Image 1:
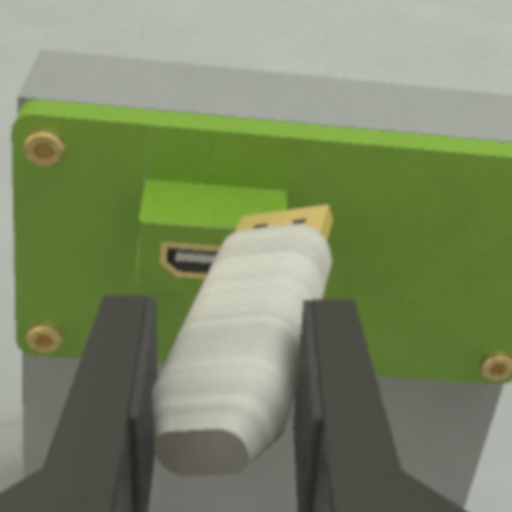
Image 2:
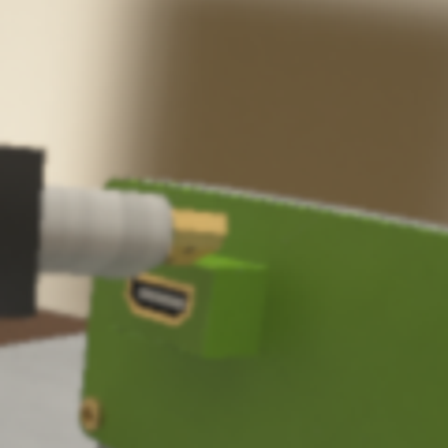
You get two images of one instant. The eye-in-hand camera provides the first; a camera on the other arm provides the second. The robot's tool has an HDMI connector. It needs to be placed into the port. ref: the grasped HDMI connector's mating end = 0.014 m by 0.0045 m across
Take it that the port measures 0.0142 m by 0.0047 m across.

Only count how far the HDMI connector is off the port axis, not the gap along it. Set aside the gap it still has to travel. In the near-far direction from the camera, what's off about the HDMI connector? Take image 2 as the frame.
It's too near the camera.
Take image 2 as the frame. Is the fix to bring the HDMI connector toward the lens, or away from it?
Away from the lens, 12.8 mm.
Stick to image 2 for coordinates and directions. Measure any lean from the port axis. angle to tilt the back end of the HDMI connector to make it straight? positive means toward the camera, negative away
+14°
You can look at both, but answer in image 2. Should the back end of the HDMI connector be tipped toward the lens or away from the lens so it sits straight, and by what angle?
Toward the lens, 14°
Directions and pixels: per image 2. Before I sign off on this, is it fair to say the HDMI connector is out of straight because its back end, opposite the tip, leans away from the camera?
Yes
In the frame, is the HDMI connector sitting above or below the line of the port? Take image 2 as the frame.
Above
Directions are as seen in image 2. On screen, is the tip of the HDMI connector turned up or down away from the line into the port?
down
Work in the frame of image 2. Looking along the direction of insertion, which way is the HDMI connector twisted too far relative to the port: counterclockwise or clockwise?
counterclockwise
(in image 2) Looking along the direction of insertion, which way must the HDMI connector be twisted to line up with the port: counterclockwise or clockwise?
clockwise
